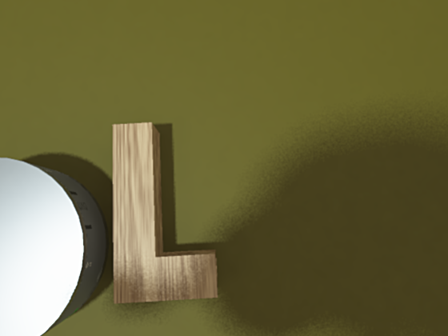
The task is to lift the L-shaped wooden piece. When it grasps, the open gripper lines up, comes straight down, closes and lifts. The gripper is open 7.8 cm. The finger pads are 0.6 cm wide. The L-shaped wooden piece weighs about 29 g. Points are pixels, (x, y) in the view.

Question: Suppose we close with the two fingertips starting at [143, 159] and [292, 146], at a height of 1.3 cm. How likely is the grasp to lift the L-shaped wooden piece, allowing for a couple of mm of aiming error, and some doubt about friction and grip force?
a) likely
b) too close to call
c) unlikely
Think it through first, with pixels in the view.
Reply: Way in: a finger hits the L-shaped wooden piece at [136, 150].
Answer: c
